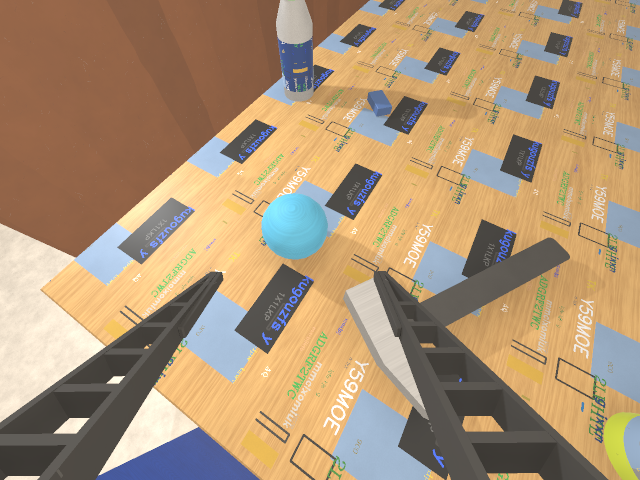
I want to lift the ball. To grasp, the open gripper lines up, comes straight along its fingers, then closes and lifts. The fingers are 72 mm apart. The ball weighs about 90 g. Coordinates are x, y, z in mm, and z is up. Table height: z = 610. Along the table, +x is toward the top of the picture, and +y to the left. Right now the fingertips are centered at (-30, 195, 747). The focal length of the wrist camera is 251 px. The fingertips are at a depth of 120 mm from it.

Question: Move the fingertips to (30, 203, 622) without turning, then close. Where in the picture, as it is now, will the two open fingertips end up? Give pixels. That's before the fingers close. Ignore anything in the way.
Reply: (266, 259) and (336, 259)

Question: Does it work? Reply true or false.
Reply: false
